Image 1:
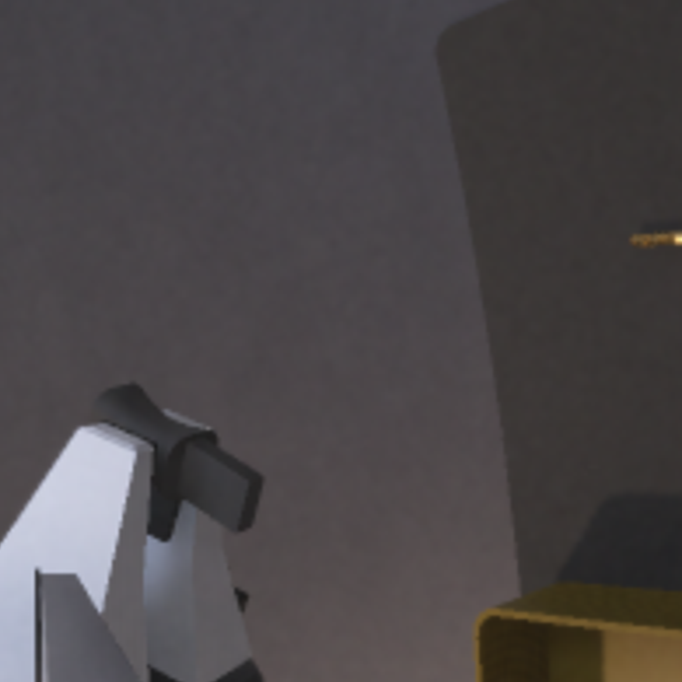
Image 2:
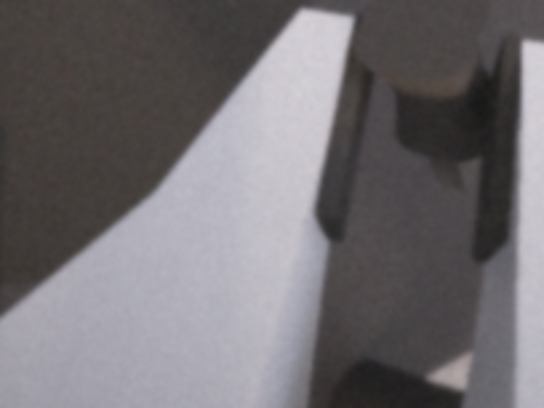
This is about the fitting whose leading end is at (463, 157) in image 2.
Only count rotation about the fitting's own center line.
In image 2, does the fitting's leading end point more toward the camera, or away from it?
Away
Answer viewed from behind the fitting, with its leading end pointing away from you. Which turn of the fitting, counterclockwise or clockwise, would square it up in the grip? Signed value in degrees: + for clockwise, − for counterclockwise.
-11
